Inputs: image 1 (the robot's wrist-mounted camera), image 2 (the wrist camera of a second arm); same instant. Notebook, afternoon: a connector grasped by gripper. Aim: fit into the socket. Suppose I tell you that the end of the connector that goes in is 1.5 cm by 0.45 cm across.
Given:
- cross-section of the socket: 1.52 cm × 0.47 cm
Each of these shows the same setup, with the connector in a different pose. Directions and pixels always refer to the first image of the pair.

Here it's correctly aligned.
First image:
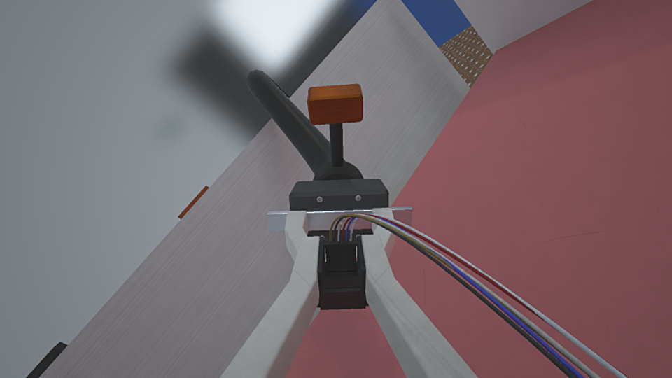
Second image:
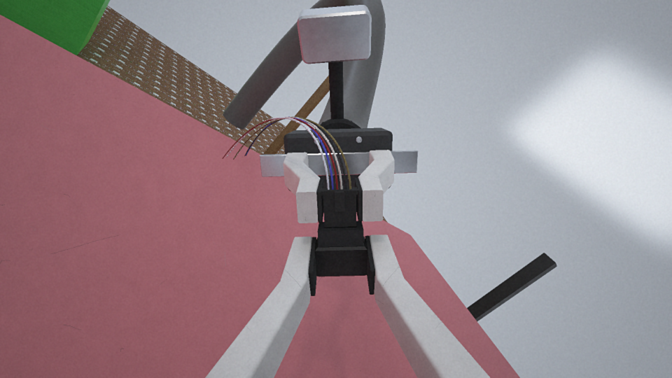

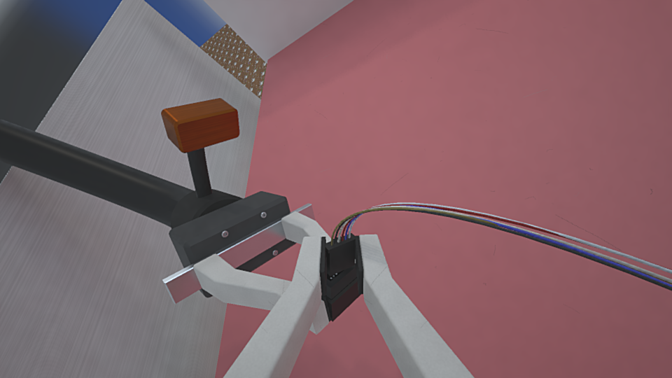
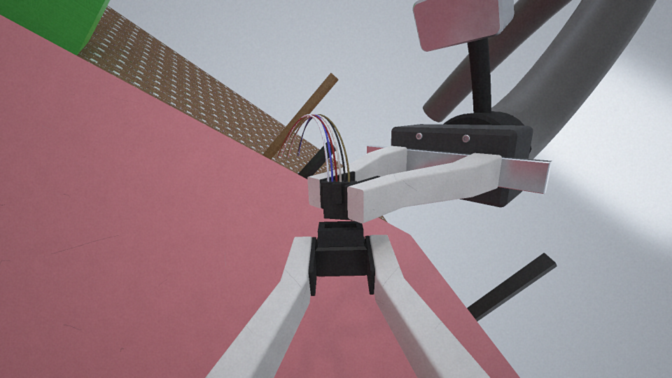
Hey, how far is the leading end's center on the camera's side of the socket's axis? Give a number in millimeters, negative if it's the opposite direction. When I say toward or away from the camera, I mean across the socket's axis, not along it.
1.4

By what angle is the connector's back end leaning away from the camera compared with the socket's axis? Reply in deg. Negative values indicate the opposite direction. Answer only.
-1

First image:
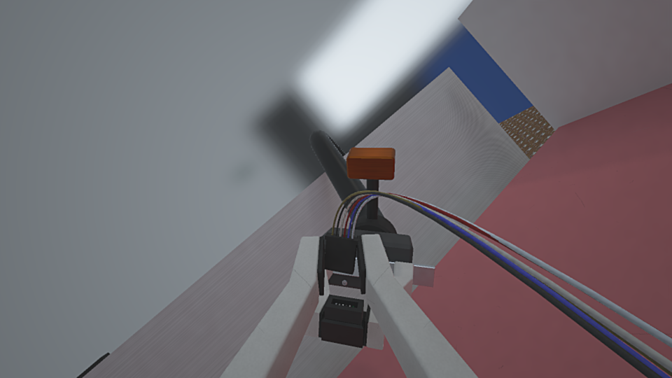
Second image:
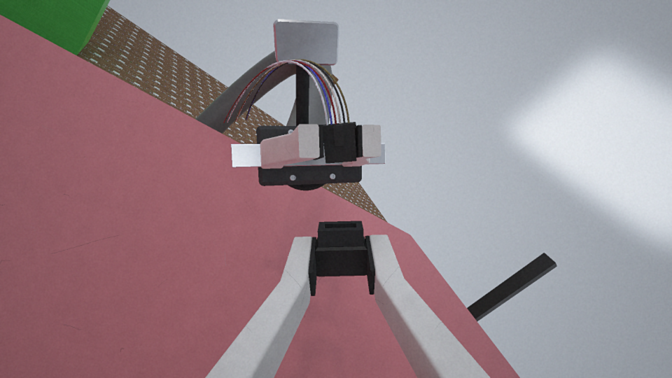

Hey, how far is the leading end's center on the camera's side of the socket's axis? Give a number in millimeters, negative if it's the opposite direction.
11.6

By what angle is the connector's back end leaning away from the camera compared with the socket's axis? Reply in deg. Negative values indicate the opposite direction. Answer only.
5

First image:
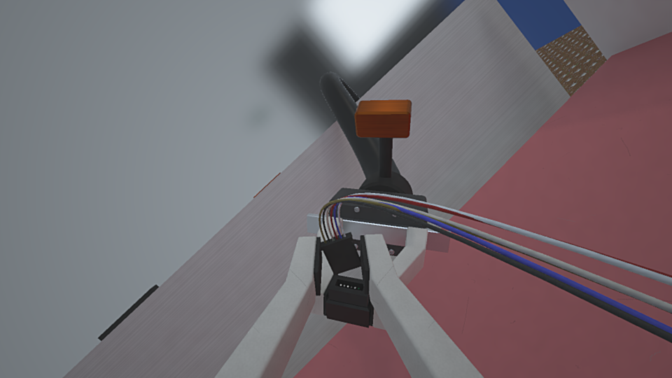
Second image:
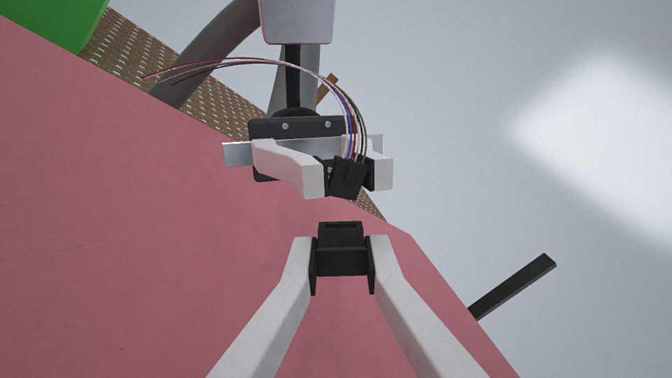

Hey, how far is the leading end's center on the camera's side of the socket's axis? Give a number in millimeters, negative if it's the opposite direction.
2.0

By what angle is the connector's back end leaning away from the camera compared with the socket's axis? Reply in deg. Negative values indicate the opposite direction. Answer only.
7
